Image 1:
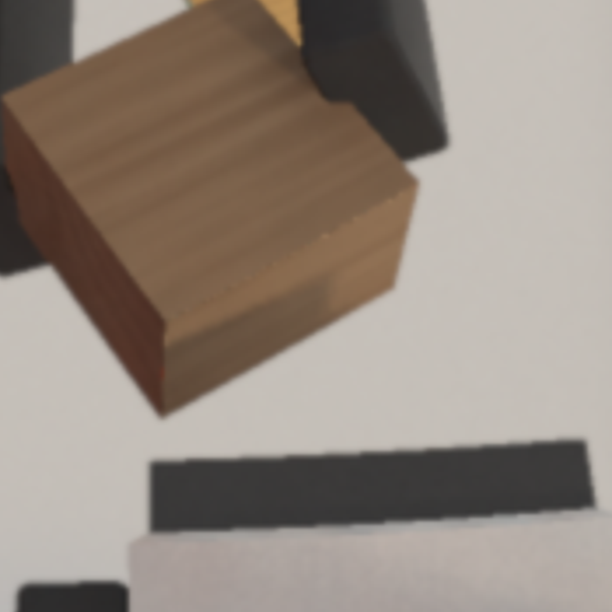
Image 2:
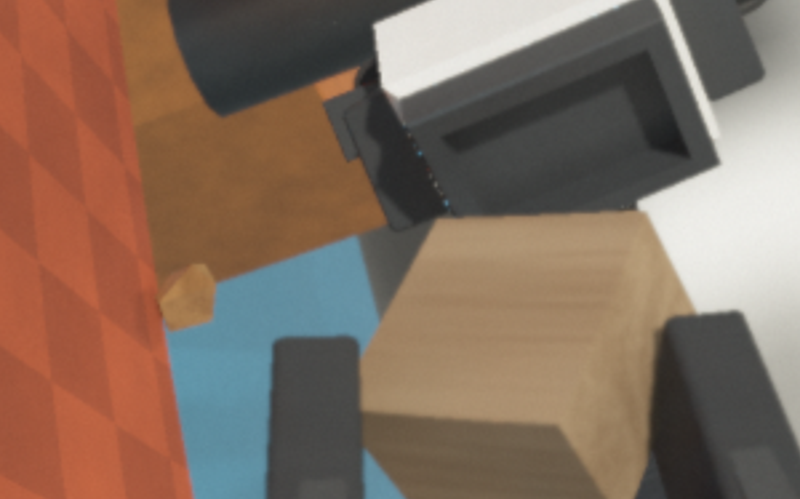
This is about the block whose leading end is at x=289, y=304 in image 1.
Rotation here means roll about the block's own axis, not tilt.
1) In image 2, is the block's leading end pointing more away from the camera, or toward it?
away
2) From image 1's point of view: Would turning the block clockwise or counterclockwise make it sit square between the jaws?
counterclockwise
